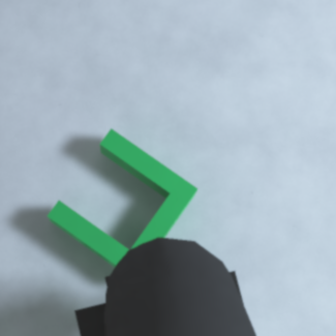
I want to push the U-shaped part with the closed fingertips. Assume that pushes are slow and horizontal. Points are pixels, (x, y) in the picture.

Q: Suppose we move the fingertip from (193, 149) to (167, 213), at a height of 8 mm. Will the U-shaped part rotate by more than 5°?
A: Yes
